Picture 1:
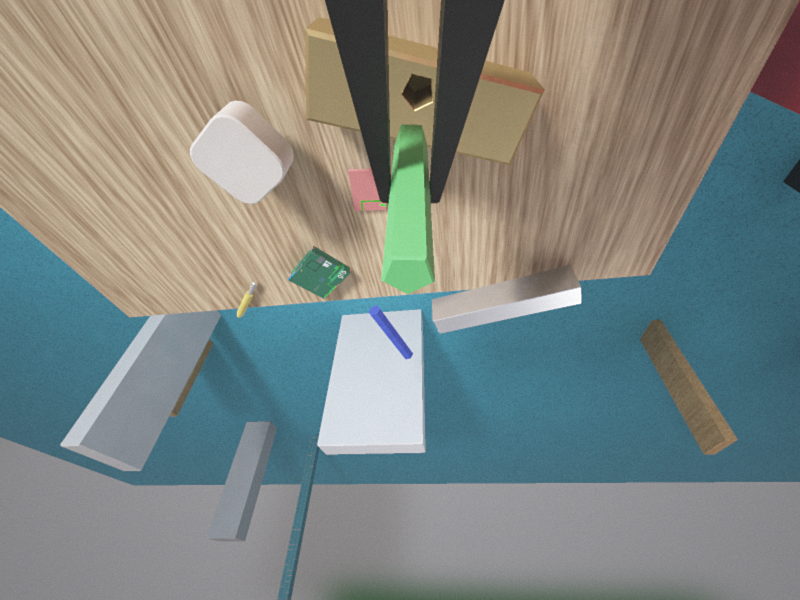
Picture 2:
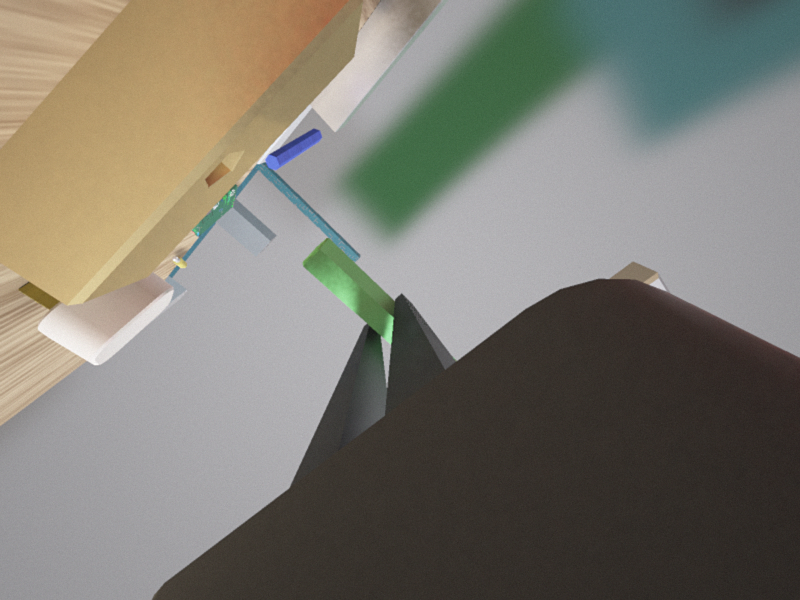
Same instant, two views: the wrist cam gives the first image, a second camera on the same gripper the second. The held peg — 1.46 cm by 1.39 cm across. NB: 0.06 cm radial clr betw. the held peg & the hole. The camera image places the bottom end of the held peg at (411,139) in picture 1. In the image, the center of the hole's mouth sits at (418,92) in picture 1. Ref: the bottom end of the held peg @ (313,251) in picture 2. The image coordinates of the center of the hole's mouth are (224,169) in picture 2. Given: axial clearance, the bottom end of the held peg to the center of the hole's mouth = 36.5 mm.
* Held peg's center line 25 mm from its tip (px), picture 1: (410,165)
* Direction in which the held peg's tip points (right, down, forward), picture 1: [0.03, -0.74, 0.68]
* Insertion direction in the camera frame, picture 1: [0.03, -0.74, 0.68]
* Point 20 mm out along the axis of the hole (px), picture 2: (276,216)
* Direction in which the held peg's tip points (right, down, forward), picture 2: [-0.68, -0.66, -0.33]
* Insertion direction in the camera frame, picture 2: [-0.68, -0.66, -0.33]
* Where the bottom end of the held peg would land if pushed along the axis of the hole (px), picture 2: (229,174)
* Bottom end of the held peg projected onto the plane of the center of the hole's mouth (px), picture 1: (411,110)
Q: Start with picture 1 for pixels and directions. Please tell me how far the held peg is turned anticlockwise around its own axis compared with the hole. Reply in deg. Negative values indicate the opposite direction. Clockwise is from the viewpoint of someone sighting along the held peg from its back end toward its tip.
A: 12
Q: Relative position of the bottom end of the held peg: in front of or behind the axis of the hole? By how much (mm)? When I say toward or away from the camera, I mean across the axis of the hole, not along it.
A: 8.1 mm behind
